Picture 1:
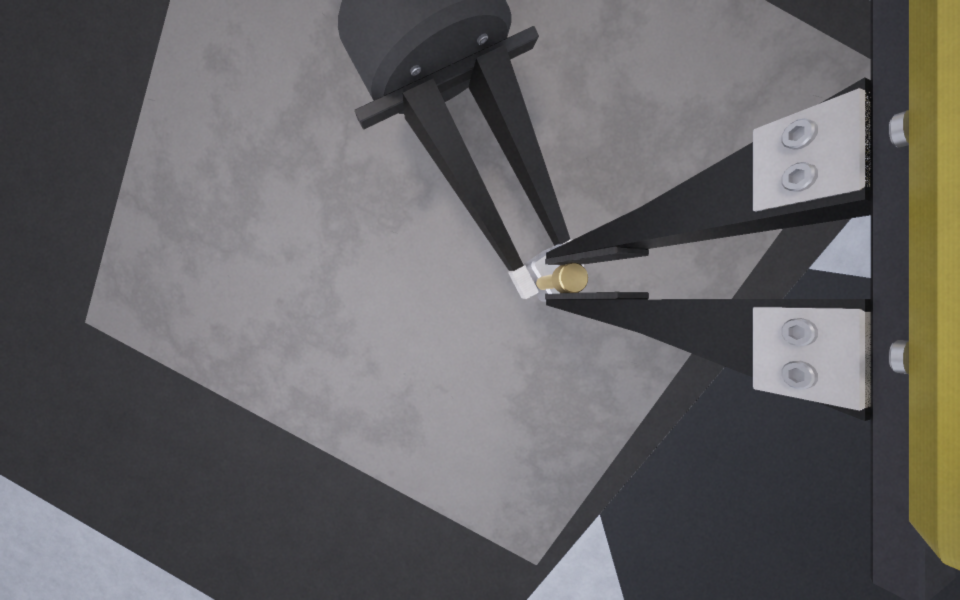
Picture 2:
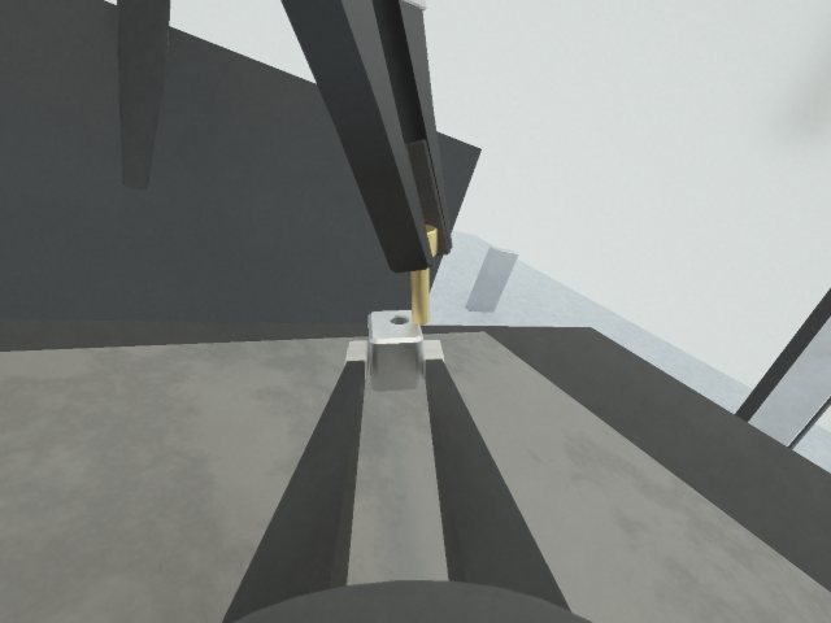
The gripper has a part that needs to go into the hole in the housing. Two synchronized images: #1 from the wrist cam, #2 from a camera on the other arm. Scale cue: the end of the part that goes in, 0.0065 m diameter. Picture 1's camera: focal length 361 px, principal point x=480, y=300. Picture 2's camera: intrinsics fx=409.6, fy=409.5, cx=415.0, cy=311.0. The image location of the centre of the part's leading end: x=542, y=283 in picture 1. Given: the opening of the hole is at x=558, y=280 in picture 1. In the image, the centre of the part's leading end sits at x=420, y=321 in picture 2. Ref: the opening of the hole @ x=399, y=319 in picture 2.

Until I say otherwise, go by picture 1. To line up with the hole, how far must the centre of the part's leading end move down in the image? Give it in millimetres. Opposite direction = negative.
-0.2

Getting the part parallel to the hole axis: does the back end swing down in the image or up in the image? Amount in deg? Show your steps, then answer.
Tip at x=542, y=283
30 mm back along its center line: x=568, y=278
If it were straight, that would be at x=565, y=279
The difference has a component of 0.6 px up in the image
At about 2.5 px/mm, that's 0.6 / 2.5 = 0.2 mm
Its back end leans asin(0.2 / 30) = 0° that way
=> 0 degrees

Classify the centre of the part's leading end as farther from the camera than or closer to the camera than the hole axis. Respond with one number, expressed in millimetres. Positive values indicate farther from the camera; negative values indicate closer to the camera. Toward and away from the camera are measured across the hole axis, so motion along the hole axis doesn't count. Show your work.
Picture 1: tip at x=542, y=283, hole at x=558, y=280
Picture 2: tip at x=420, y=321, hole at x=399, y=319
Let g be the gap along the axis, d the offset away from picture 1's camera, and s the offset downward in picture 1
s ≈ 0.2 mm
In picture 1 it looks -7.8 mm out along the axis: 0.35 g + 0.94 d = -7.8
In picture 2 it looks -0.7 mm out along the axis: 0.88 g + 0.16 d + 0.45 s = -0.7
Solving: g = 0.7 mm, d = -8.5 mm
=> -8.5
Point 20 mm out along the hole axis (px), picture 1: x=575, y=277
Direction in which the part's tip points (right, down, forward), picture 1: [-0.17, 0.01, 0.99]
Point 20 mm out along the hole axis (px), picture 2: x=399, y=271
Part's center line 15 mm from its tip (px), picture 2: x=420, y=285
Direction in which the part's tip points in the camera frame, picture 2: [0.02, 0.89, 0.45]
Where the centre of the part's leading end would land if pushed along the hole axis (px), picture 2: x=420, y=322
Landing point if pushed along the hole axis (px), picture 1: x=542, y=283

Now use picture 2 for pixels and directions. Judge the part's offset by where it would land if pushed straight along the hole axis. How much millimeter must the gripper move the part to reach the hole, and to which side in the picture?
8.2 mm to the left

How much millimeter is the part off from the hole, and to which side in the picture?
8.2 mm to the right

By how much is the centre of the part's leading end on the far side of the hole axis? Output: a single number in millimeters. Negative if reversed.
-2.5

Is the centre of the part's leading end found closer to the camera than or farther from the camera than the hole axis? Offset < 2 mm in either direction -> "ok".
Closer
